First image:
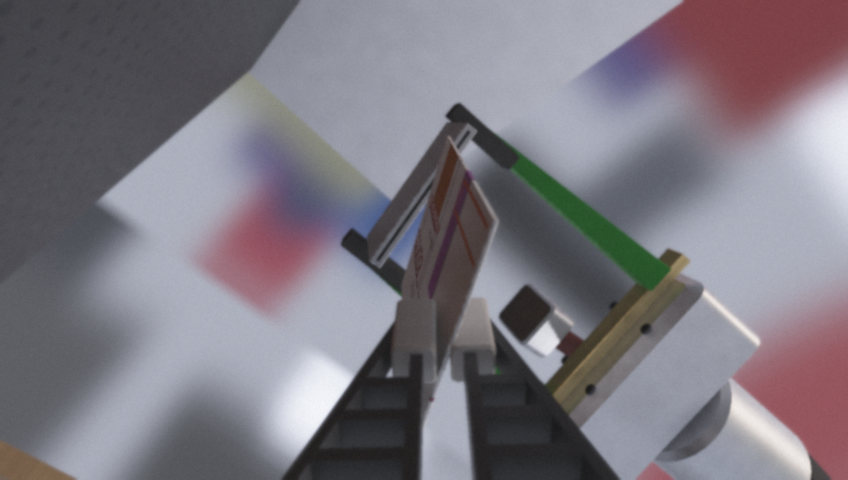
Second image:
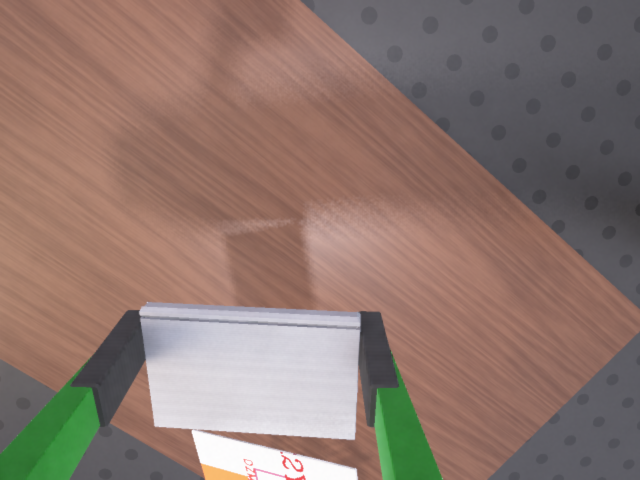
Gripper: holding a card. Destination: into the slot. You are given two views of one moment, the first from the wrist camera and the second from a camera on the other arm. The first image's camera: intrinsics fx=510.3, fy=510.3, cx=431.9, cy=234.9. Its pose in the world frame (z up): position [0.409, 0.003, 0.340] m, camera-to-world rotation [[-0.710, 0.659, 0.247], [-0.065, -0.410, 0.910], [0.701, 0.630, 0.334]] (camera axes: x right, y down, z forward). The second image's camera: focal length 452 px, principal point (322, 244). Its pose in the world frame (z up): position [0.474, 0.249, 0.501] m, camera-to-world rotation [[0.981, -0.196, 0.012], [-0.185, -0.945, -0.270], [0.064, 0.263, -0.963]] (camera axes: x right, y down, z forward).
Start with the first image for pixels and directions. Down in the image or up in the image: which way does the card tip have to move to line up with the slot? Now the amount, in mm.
5 mm up
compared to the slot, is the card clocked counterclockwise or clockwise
counterclockwise
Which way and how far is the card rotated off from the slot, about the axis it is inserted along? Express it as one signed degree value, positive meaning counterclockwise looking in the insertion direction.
+20°
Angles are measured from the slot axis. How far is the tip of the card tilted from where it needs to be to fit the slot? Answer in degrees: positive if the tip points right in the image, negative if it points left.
+5°
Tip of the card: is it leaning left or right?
Right.
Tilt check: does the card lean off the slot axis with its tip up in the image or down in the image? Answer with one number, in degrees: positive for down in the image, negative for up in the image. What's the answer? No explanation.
-7
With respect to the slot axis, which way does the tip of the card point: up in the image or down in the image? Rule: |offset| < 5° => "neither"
Up
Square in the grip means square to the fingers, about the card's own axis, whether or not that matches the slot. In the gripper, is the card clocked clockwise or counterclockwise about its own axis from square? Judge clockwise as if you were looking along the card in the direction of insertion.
Clockwise
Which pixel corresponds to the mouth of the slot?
(422, 197)
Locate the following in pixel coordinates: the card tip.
(424, 213)
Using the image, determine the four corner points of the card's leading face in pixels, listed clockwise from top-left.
(446, 139), (448, 140), (405, 280), (402, 280)
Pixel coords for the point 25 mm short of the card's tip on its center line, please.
(428, 239)
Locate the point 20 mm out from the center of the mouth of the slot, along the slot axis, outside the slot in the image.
(431, 207)
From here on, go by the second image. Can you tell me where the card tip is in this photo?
(266, 447)
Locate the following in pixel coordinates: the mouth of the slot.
(254, 428)
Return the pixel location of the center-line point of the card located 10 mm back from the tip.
(272, 474)
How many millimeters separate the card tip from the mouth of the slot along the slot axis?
4 mm
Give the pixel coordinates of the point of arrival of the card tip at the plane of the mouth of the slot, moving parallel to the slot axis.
(266, 436)
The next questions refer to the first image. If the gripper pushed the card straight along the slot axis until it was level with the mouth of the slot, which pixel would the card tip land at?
(423, 211)
